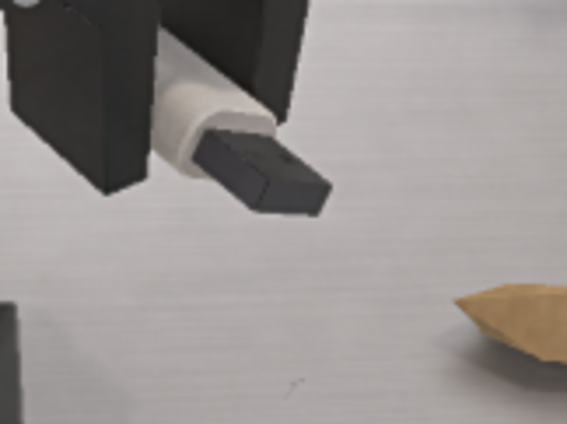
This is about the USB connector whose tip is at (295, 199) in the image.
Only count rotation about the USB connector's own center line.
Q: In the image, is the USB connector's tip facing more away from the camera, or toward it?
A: toward
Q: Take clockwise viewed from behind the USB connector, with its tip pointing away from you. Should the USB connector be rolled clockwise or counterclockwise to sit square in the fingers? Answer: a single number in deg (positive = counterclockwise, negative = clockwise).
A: -27
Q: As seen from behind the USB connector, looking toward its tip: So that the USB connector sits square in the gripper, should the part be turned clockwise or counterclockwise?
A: clockwise
